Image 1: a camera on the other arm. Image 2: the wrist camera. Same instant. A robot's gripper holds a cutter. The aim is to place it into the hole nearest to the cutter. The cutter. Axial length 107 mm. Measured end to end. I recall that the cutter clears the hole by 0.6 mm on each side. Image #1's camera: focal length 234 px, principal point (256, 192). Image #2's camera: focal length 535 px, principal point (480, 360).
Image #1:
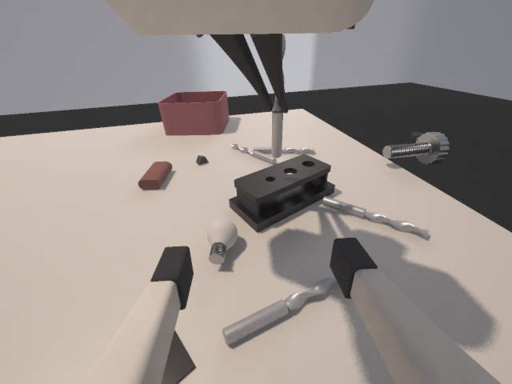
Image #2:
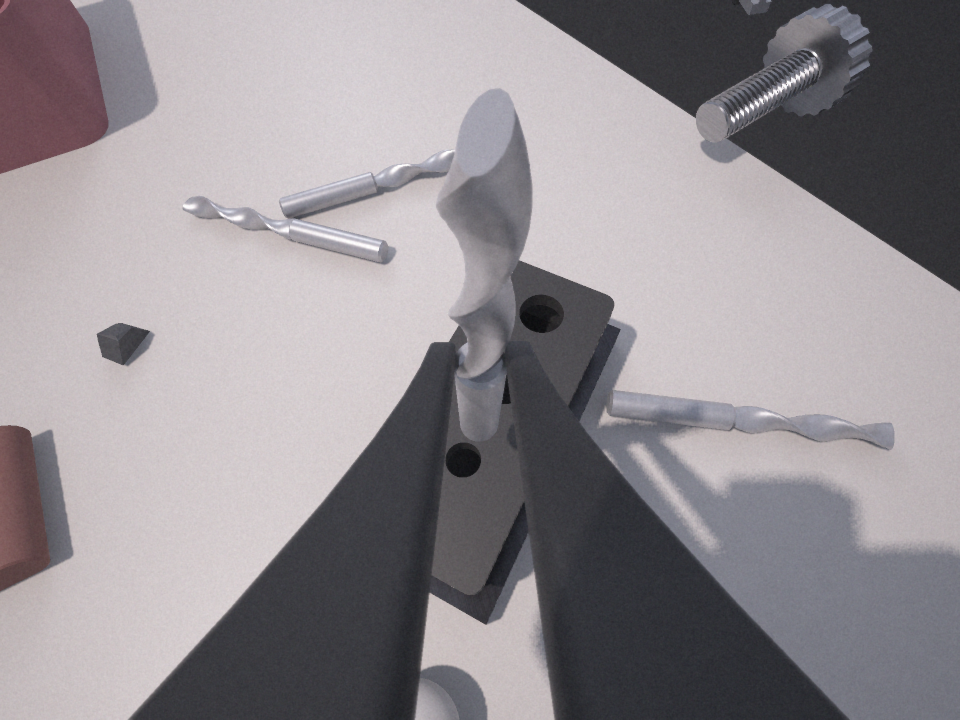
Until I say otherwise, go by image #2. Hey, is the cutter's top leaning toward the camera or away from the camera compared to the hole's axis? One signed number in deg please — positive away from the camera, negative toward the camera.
-5.4
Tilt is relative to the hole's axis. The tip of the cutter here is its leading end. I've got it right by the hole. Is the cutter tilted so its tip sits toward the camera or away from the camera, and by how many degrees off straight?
Tip away from the camera, 5.4°
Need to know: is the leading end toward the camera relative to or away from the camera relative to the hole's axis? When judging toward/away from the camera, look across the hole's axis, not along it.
Away
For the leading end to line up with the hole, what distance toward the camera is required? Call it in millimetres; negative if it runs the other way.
1.1
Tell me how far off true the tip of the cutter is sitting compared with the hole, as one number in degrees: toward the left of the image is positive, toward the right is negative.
1.5°
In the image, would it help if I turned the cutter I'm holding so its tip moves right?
Yes
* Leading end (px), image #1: (276, 155)
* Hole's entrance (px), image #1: (270, 179)
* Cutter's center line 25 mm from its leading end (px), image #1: (277, 133)
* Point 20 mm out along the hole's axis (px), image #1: (270, 163)
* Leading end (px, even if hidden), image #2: (479, 423)
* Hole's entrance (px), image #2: (463, 459)
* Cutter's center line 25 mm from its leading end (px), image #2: (479, 397)
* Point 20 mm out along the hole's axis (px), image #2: (458, 441)
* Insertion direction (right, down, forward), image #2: [0.04, 0.44, 0.90]
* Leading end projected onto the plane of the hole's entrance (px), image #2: (482, 452)
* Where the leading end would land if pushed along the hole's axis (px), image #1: (276, 179)
